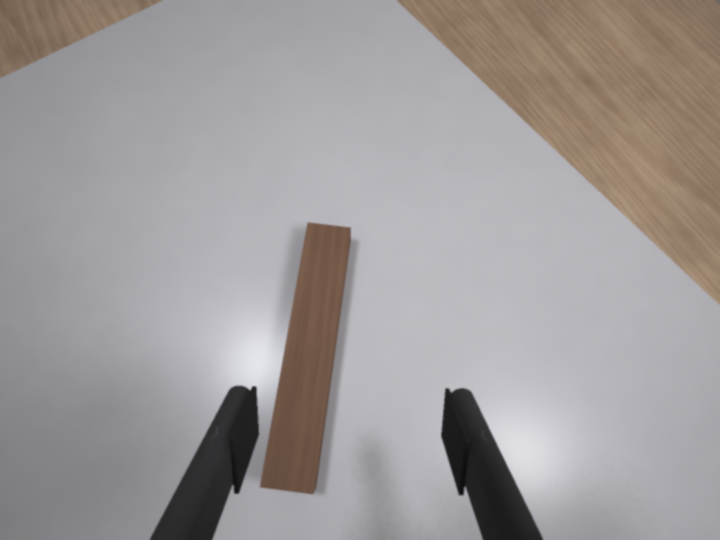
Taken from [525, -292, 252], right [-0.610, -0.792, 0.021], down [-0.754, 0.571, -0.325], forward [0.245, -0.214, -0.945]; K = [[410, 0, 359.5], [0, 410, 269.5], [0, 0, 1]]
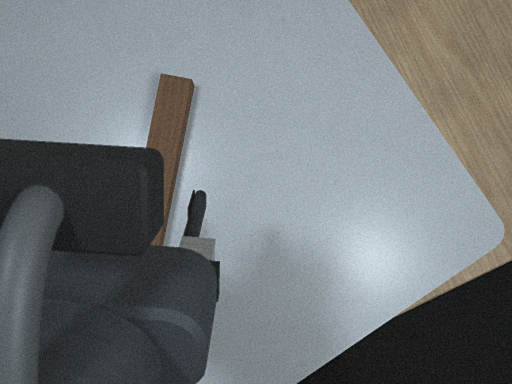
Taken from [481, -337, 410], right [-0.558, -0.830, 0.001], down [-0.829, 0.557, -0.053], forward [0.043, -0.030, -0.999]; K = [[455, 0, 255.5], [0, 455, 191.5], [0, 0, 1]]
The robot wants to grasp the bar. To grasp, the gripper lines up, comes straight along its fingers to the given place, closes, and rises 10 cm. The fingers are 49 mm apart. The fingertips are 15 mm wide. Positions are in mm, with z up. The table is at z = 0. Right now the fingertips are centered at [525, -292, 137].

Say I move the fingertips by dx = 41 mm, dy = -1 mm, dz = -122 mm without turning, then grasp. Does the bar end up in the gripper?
Yes.

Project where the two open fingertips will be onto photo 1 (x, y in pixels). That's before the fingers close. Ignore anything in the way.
[265, 349] and [351, 350]
